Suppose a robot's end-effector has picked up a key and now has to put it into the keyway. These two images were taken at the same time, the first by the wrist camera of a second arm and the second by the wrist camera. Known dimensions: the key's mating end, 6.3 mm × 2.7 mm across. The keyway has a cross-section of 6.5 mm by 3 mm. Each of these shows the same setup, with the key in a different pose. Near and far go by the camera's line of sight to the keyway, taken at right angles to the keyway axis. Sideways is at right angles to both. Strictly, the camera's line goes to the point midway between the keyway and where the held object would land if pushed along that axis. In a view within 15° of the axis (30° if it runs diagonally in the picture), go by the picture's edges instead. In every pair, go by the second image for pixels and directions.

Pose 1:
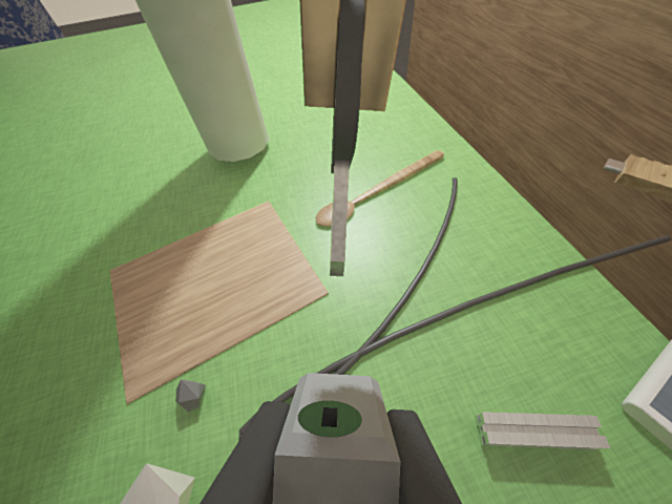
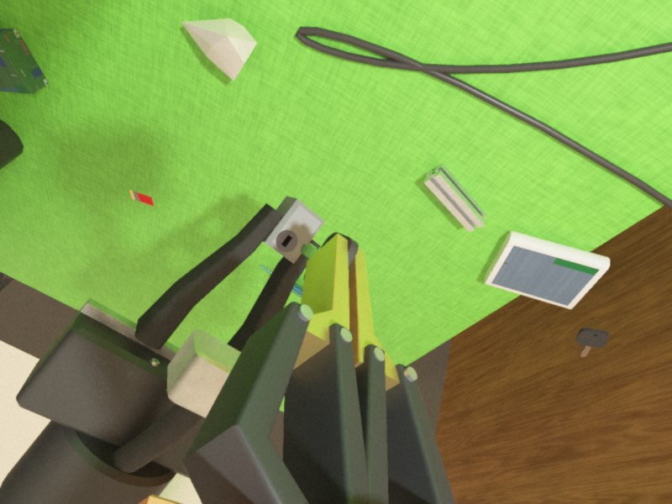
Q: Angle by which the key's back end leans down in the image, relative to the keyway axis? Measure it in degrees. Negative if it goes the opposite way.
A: 0

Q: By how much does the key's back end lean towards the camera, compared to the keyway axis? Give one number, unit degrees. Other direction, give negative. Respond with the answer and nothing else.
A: 0
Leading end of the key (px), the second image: (304, 247)

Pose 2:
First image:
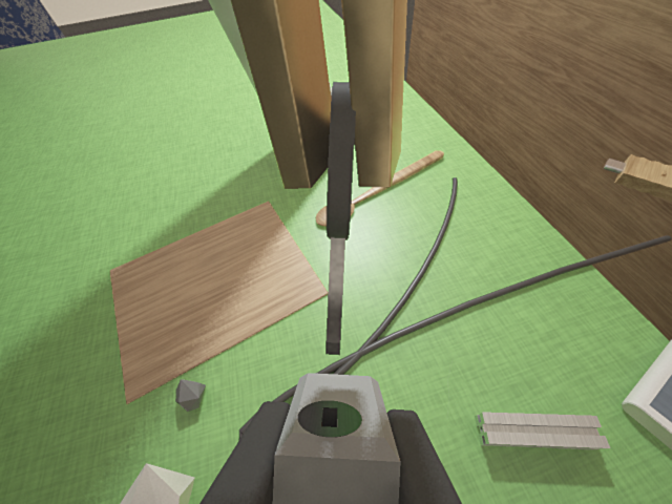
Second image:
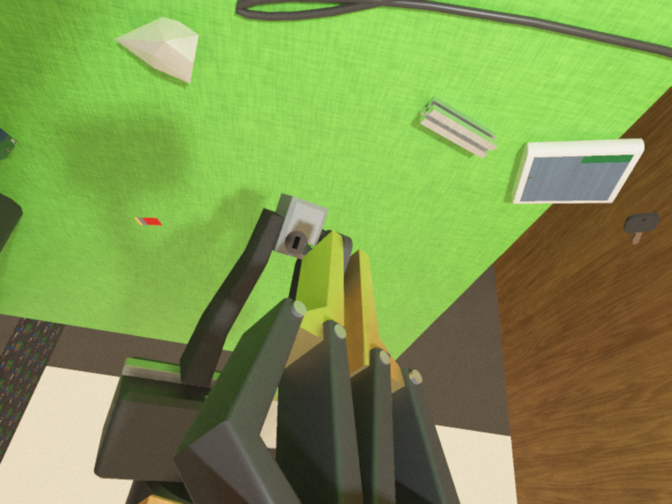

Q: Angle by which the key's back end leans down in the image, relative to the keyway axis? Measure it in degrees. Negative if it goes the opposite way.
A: 0

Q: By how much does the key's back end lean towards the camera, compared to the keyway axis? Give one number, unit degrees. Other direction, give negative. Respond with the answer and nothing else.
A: 0
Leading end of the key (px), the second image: (303, 247)
